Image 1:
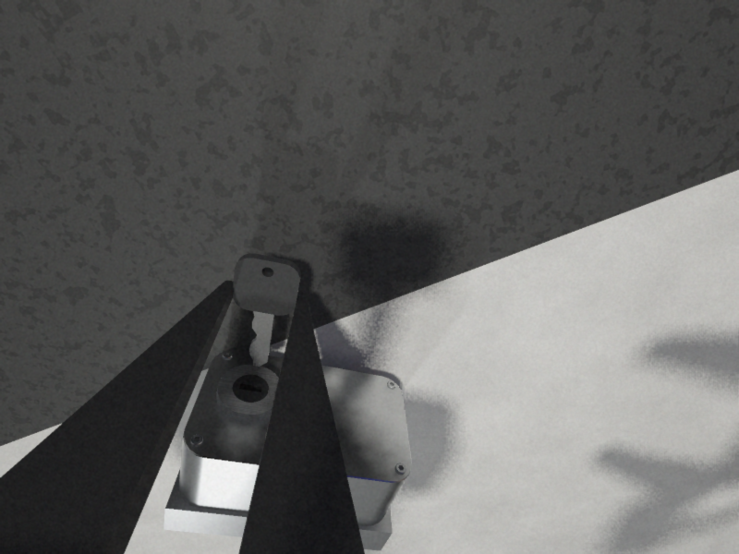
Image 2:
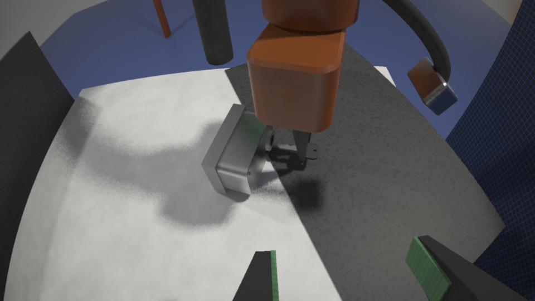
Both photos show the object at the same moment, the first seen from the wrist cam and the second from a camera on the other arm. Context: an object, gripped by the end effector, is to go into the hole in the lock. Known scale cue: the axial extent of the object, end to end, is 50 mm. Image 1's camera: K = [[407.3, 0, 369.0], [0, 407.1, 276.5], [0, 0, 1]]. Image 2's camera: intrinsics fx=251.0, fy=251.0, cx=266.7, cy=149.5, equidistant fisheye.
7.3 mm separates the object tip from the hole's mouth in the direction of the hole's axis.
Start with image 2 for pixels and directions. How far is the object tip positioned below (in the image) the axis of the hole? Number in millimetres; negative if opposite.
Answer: +3.6
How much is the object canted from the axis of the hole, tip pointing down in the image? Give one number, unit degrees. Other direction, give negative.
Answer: +2
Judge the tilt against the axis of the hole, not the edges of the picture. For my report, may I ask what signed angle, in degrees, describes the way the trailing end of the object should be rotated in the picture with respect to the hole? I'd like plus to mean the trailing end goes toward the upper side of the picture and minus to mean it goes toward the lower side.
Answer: -2°
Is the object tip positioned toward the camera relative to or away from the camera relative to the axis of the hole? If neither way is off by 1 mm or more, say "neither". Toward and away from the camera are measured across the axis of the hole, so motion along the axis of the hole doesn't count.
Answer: away
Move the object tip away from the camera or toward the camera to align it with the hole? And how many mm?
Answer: toward, 5.1 mm
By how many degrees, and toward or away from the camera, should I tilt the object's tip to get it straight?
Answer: 2 degrees, away from the camera.
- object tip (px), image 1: [256, 364]
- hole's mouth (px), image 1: [250, 388]
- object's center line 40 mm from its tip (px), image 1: [267, 282]
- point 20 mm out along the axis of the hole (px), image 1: [258, 352]
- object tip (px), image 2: [277, 145]
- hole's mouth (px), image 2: [271, 140]
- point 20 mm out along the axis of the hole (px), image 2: [288, 144]
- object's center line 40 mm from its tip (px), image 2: [310, 150]
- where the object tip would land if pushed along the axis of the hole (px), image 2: [272, 143]
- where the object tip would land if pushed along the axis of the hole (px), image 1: [254, 376]
